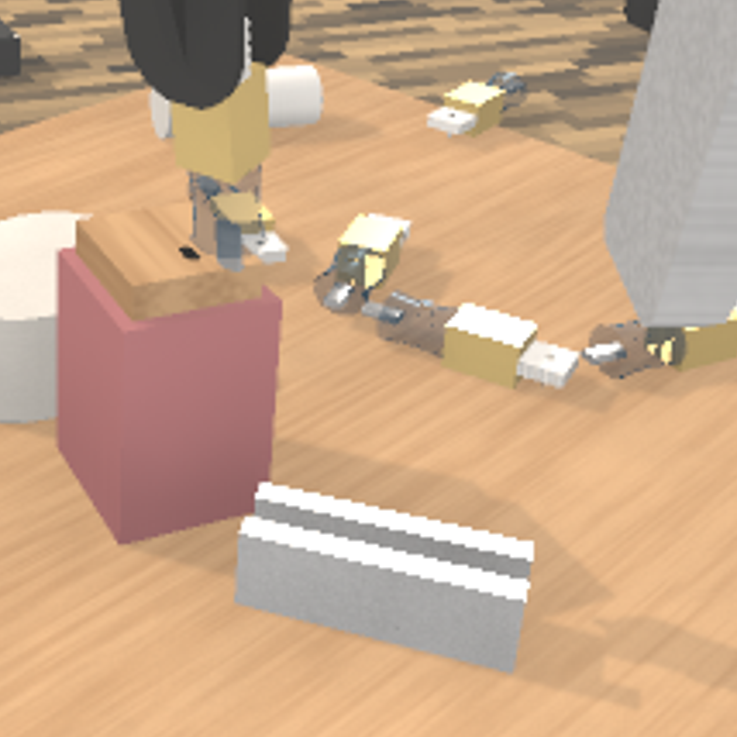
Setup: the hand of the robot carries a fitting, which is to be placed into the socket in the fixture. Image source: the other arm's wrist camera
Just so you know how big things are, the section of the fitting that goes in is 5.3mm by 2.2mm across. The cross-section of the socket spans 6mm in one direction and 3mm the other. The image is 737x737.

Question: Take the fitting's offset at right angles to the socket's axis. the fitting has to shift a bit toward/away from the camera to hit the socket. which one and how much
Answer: away, 9 mm
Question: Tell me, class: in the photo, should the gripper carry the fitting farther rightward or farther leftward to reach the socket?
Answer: It should carry it farther leftward.
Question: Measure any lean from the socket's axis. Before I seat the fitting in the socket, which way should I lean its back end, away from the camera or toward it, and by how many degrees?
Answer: Away from the camera, by 8 degrees.
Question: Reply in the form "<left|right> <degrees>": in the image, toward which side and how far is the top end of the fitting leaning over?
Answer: left 6
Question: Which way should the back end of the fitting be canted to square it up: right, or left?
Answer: It should be canted right.
